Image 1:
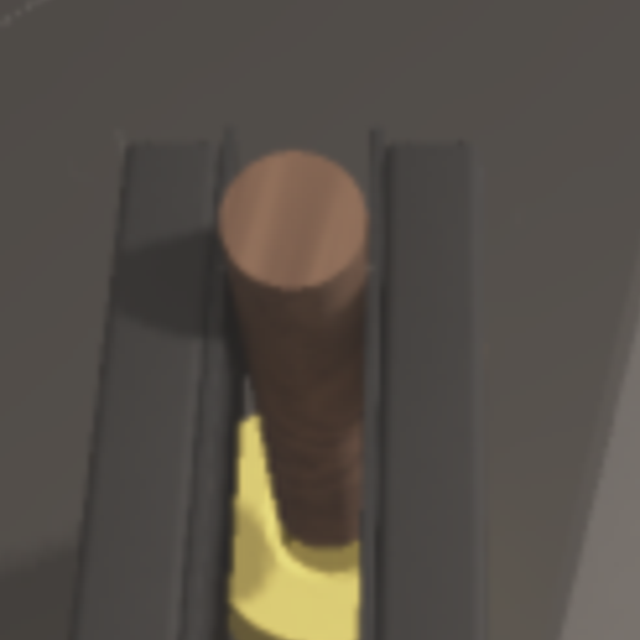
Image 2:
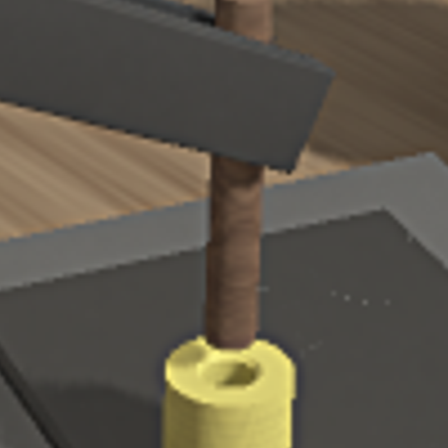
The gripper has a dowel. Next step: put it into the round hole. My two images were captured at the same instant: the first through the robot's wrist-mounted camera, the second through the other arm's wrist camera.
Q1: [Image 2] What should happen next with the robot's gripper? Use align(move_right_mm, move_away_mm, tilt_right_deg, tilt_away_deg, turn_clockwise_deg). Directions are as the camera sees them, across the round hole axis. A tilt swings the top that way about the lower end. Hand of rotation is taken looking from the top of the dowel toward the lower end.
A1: align(0.1, 0.0, 0, 0, 0)
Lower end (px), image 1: [327, 497]
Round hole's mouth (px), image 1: [331, 516]
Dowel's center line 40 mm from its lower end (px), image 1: [296, 250]
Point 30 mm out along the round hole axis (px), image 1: [308, 356]
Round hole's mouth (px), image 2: [229, 370]
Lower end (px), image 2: [229, 337]
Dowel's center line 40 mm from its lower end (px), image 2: [243, 21]
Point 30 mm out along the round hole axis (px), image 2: [236, 139]
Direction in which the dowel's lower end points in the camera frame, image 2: [-0.03, 0.91, 0.41]
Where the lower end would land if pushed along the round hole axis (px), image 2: [228, 369]
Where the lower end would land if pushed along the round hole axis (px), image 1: [329, 516]
